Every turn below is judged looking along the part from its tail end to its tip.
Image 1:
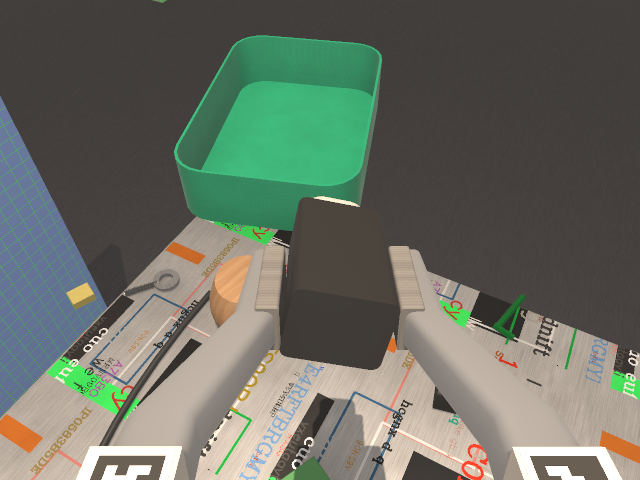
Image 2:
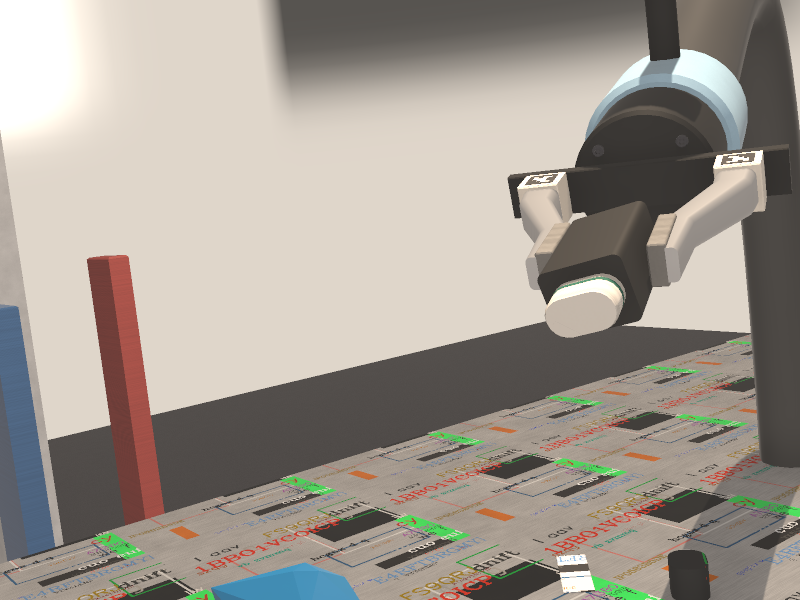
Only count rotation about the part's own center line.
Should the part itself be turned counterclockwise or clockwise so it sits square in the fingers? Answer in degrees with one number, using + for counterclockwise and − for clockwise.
12.1
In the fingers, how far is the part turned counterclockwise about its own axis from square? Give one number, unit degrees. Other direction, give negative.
-12.1
